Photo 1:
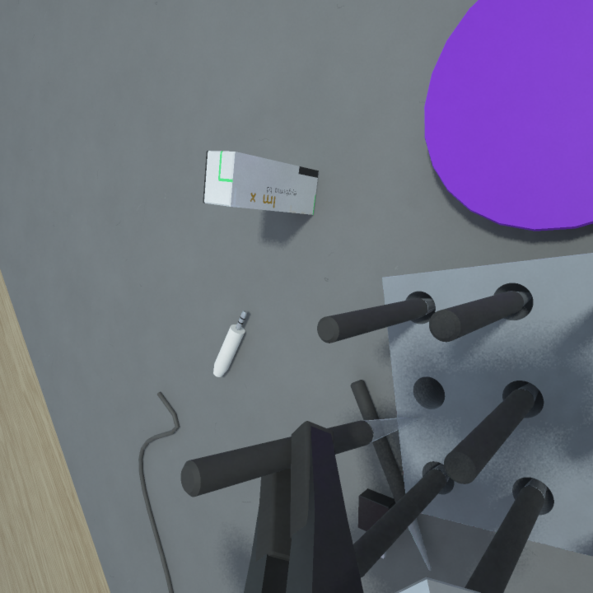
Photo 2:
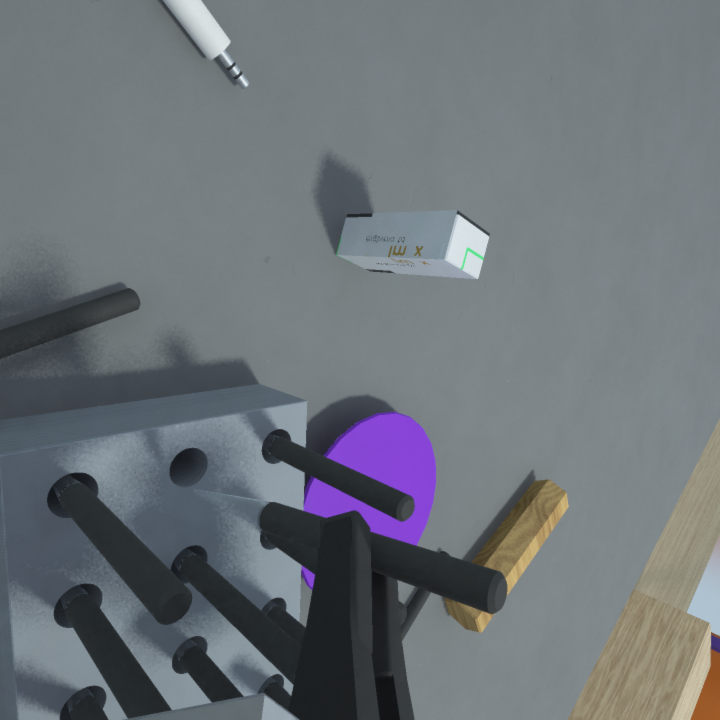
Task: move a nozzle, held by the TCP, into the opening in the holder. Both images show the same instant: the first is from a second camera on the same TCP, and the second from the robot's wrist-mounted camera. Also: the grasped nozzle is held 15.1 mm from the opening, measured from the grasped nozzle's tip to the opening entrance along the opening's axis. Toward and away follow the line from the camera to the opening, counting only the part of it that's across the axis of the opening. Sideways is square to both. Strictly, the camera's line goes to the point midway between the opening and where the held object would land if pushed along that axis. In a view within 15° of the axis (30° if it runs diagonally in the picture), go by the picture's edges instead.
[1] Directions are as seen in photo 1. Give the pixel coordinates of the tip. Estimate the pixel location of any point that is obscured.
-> [416, 418]
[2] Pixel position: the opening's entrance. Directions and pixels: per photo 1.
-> [428, 393]
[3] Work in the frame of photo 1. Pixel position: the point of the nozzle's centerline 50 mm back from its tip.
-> [325, 442]
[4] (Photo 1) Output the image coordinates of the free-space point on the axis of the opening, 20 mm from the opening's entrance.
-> [406, 406]
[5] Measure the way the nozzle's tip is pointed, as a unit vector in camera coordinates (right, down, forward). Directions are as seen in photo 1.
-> [0.72, 0.05, 0.69]
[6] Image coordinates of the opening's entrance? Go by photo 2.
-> [189, 467]
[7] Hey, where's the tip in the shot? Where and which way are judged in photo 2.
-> [195, 491]
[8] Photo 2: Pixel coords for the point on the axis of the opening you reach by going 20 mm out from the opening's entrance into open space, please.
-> [220, 488]
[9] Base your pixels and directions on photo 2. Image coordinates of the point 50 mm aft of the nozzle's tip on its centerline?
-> [321, 534]
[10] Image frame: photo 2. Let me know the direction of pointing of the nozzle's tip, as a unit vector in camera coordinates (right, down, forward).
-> [-0.79, -0.05, 0.62]
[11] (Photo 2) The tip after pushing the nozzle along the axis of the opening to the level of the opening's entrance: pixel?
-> [172, 475]
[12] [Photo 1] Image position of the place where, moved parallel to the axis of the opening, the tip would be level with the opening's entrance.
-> [433, 407]
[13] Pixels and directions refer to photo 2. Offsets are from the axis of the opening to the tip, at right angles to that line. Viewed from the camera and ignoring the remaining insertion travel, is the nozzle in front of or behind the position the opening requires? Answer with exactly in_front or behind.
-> in_front
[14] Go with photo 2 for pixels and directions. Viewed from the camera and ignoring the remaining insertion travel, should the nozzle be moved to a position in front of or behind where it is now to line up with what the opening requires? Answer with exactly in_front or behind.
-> behind
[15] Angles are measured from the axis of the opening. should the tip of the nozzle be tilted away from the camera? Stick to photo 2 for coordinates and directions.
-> yes
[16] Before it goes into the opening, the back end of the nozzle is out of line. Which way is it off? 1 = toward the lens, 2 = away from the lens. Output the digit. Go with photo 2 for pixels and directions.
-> 2
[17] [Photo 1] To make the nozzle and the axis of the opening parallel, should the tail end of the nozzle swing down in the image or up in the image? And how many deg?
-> Down, 7 degrees
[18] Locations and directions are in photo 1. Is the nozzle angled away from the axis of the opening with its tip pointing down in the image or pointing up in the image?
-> Down
